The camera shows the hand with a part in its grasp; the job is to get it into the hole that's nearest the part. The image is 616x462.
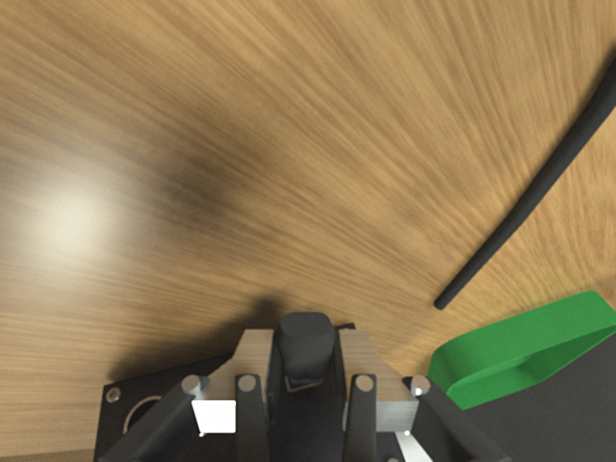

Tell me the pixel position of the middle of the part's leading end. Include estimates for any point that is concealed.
[306, 377]

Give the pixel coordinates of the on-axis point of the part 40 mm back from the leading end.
[305, 335]

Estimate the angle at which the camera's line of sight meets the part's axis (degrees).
16 degrees

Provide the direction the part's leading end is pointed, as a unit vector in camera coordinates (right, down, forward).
[0.00, 0.65, 0.76]

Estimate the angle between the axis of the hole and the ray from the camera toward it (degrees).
16 degrees

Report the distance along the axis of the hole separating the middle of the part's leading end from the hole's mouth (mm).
7.5 mm

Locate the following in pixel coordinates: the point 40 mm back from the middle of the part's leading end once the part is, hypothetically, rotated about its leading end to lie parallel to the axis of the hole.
[305, 335]

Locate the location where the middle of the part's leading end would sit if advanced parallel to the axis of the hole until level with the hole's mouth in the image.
[306, 383]

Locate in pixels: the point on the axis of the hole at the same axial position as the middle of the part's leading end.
[303, 373]

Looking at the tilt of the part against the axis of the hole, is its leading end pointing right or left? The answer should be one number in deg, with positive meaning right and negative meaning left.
0

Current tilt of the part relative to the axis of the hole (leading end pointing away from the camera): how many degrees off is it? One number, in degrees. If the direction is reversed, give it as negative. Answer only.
0

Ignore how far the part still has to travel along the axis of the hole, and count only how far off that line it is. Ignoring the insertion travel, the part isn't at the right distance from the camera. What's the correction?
Move it farther from the camera.

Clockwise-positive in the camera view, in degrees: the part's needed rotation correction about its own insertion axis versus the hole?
-15°

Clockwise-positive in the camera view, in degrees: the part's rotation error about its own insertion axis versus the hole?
15°
